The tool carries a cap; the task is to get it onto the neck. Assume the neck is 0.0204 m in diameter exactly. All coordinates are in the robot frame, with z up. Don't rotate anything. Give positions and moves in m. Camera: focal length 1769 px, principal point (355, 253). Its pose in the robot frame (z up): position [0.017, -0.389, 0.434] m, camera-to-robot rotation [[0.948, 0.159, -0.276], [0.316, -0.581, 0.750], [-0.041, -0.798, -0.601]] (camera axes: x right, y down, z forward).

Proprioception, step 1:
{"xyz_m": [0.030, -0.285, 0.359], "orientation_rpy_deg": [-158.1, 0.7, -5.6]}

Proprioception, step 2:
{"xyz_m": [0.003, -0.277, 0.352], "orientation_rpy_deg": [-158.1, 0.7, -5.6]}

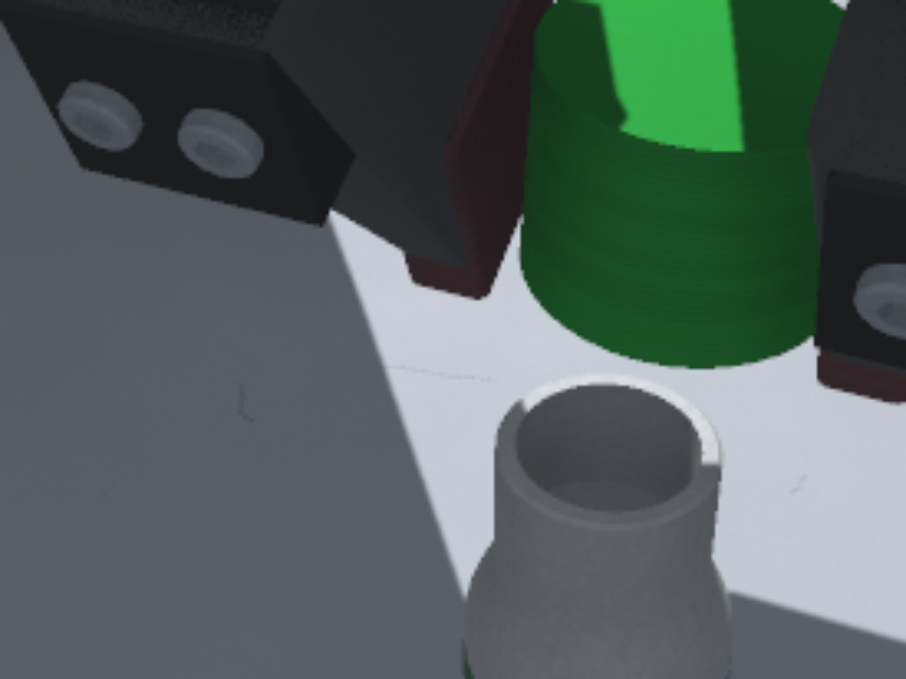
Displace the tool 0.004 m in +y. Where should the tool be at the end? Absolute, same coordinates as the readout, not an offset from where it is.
[0.003, -0.273, 0.352]
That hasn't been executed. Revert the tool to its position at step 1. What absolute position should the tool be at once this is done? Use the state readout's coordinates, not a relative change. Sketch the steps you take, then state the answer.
Now at [0.003, -0.277, 0.352]
Move by [0.027, -0.008, 0.007]
x: 0.003 + 0.027 = 0.030
y: -0.277 - 0.008 = -0.285
z: 0.352 + 0.007 = 0.359
Answer: [0.030, -0.285, 0.359]
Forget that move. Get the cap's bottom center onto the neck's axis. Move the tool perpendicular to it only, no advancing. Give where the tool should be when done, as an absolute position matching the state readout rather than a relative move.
[-0.002, -0.273, 0.352]
